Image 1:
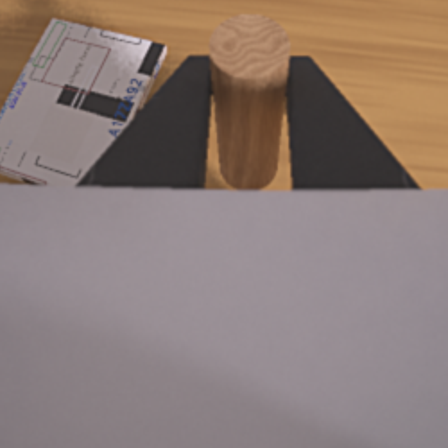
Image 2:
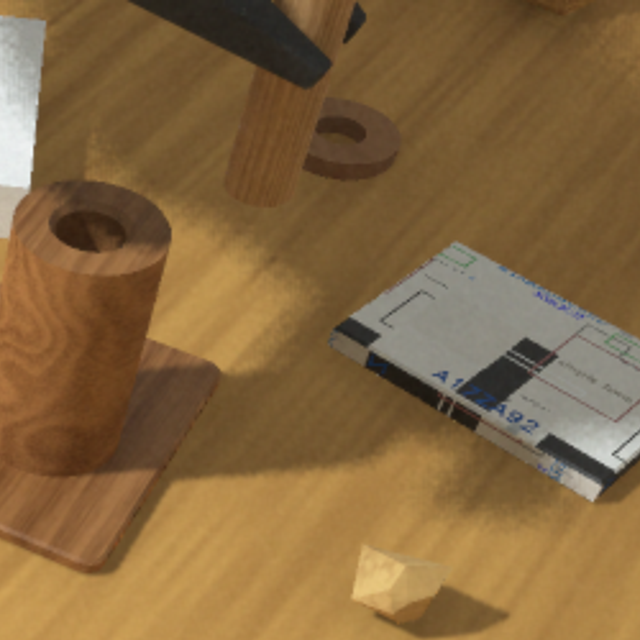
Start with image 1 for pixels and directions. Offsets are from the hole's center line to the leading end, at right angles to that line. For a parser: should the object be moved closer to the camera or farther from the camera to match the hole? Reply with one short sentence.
It should be moved closer to the camera.

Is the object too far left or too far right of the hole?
left

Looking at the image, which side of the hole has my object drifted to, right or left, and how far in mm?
Left, 15.9 mm
